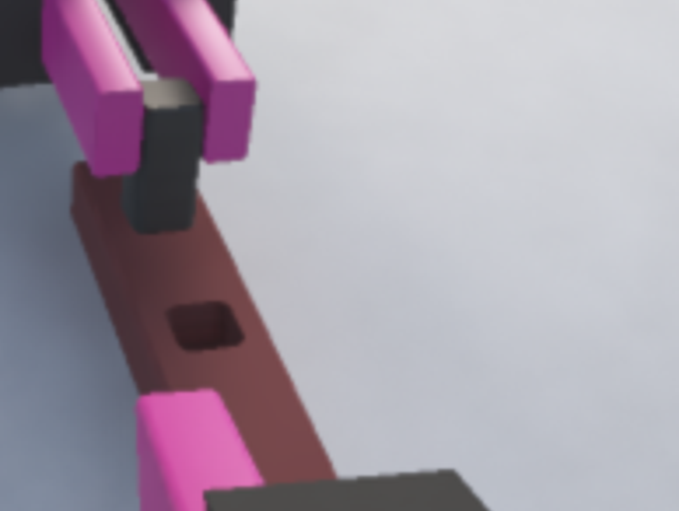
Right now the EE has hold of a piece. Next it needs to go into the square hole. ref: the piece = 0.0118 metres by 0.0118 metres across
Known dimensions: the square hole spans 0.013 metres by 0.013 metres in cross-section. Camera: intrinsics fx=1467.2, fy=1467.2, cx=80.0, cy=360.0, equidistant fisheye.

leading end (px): (157, 218)
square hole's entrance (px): (204, 325)
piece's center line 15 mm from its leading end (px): (162, 148)
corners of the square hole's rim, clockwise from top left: (161, 307), (227, 298), (248, 344), (181, 353)
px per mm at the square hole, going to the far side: 3.6
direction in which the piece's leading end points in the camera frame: [-0.04, 0.79, 0.61]
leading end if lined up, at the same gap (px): (212, 263)
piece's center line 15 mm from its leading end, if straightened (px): (163, 152)
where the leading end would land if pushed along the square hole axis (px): (151, 279)
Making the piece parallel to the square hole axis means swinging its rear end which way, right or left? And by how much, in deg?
right, 0.7 degrees
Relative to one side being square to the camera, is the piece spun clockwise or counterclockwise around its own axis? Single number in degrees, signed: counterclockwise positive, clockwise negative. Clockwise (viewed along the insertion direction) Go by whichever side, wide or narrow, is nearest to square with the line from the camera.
+19.4
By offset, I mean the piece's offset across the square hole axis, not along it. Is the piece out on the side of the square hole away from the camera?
Yes
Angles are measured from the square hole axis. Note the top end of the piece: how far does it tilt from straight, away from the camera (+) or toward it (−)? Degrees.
5.4°
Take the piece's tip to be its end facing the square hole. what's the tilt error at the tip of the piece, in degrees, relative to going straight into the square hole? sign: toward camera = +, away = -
+5.4°
